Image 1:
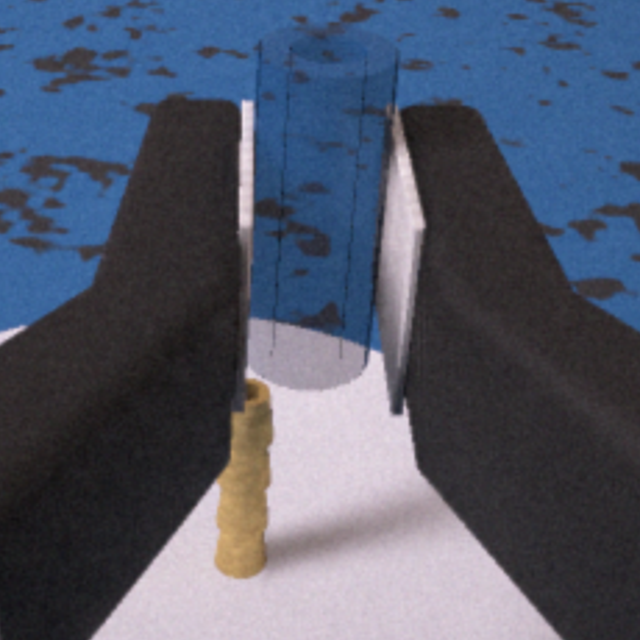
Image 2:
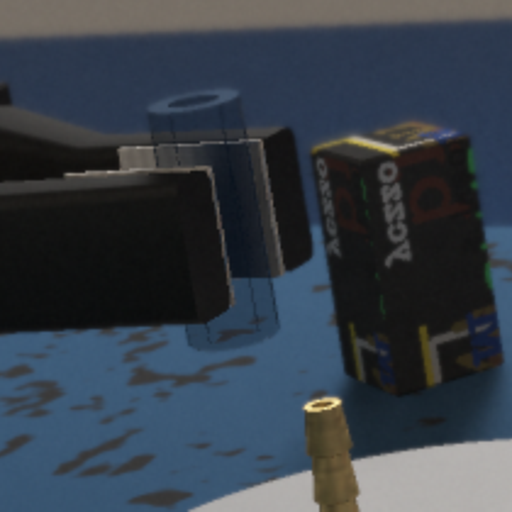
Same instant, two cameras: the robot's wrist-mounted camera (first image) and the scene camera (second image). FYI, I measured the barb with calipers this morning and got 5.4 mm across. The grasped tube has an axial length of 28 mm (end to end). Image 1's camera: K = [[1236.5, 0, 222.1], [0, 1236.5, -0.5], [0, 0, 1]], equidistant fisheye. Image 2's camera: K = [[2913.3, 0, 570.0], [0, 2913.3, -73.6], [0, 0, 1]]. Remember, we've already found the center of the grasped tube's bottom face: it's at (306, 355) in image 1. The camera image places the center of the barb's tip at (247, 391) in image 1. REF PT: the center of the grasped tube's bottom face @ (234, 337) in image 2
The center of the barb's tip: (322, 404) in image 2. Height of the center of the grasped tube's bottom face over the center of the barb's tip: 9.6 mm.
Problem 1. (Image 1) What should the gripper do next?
Move the grasped tube 4.9 mm left and 7.0 mm away from the camera. Then slide it straight on.
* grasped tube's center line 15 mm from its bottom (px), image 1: (318, 200)
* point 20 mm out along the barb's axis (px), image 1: (255, 205)
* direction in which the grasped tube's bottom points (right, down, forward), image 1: [-0.03, 0.94, 0.34]
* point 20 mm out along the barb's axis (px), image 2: (295, 236)
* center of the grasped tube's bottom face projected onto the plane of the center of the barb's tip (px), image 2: (247, 418)
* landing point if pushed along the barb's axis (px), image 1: (299, 442)
